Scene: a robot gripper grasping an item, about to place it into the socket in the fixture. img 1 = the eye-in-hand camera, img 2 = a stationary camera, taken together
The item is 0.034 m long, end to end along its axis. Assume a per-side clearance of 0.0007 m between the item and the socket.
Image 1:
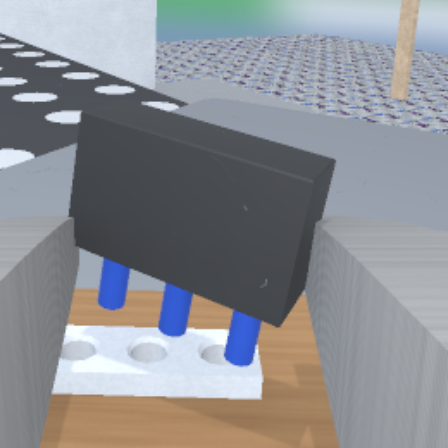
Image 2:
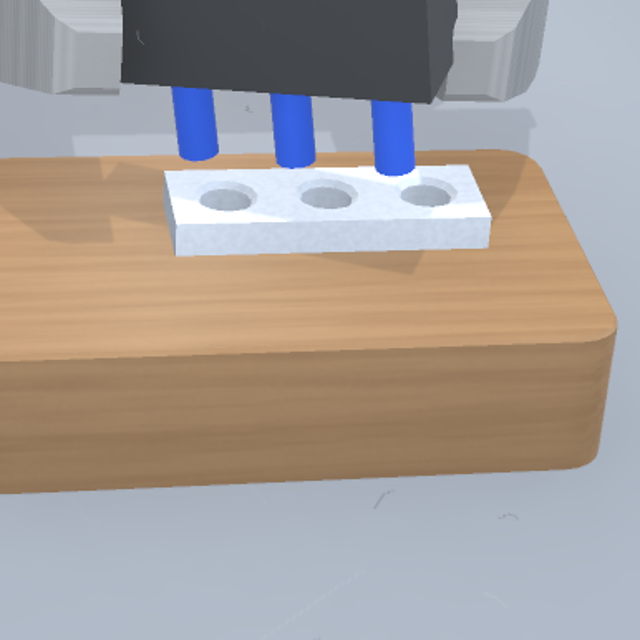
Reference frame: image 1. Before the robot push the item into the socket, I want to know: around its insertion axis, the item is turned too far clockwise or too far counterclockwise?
Too far clockwise
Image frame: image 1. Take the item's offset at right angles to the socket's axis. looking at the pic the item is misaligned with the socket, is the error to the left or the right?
to the right
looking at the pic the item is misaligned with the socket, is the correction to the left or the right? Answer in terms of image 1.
to the left
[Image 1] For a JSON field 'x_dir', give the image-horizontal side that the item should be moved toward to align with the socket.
left
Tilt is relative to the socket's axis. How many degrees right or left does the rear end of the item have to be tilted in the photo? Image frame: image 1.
7.5° left.
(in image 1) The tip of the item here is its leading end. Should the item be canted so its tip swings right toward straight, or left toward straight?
Right
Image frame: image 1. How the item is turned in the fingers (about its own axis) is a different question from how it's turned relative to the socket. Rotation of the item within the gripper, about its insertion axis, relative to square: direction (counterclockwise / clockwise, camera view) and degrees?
clockwise, 25.6°
